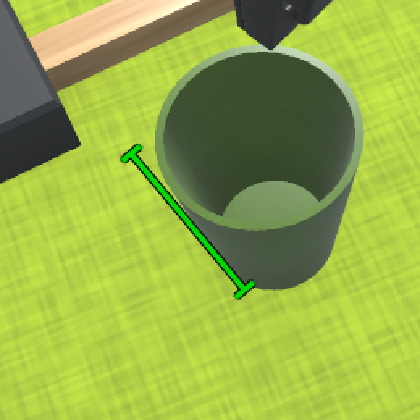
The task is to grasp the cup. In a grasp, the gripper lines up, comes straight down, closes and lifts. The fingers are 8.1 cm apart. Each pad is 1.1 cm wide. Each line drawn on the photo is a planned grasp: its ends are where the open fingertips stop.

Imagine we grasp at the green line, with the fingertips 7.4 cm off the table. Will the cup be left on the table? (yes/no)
yes
